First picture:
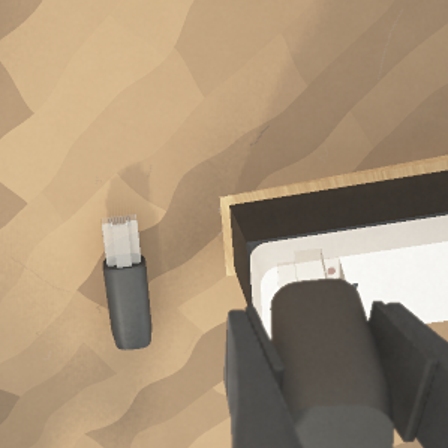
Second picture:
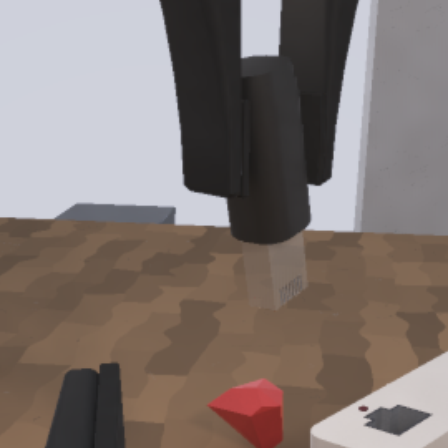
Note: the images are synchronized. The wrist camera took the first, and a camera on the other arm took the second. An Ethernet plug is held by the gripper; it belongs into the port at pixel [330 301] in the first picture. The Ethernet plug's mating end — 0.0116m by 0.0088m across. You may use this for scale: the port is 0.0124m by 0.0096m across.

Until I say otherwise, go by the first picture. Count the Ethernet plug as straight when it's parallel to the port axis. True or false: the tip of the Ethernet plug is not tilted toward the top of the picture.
False
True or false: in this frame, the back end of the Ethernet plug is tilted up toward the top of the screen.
False
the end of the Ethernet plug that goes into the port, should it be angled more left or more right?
left
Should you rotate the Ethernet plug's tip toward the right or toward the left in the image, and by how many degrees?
Toward the left, 10°
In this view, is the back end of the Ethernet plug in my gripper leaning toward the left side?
Yes
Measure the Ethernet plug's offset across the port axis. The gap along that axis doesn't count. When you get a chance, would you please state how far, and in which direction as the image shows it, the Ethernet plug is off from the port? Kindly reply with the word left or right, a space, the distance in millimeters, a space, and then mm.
left 16 mm
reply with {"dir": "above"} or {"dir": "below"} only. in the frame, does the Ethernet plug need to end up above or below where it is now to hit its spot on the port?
{"dir": "below"}
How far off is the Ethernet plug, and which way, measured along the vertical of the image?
19 mm toward the top
